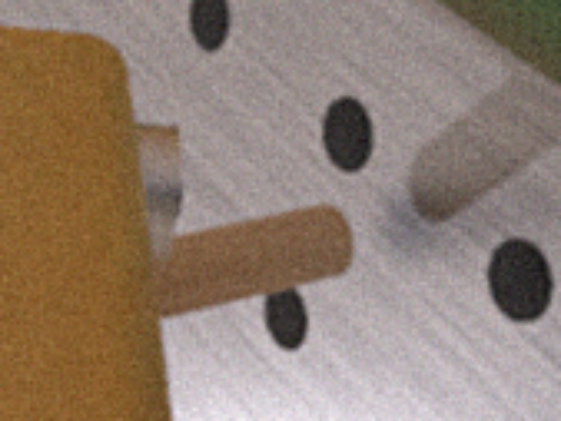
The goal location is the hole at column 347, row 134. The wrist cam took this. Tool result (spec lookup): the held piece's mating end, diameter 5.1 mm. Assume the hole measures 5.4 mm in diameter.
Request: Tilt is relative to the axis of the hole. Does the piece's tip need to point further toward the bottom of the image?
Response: Yes
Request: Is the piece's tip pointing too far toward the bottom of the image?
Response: No
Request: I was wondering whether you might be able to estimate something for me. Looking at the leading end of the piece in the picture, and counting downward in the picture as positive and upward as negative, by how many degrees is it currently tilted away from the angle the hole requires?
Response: -3°
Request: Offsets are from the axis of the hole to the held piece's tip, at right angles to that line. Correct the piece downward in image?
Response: No
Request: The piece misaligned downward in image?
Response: Yes
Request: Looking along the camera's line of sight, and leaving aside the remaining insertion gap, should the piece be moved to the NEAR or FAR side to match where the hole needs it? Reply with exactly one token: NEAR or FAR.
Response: FAR
